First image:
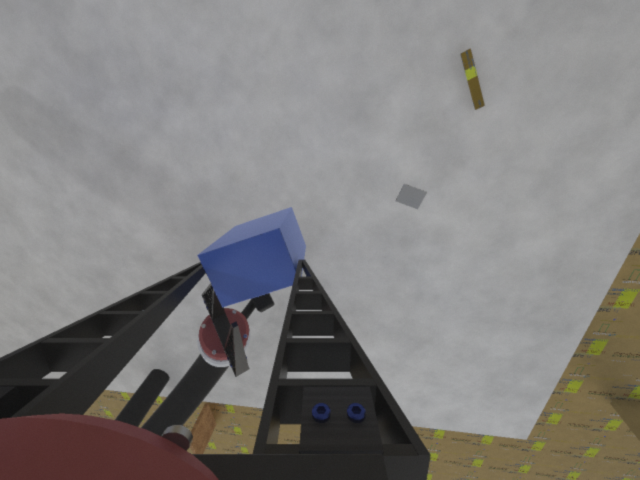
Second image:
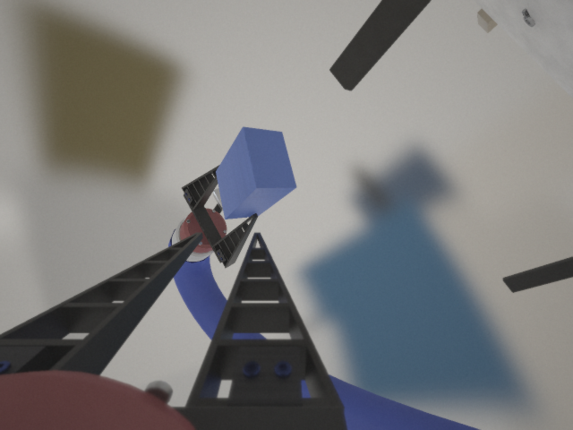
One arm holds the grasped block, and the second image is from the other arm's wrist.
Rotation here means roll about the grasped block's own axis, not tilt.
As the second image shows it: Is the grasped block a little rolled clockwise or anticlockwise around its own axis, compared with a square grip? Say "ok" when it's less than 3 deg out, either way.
Clockwise
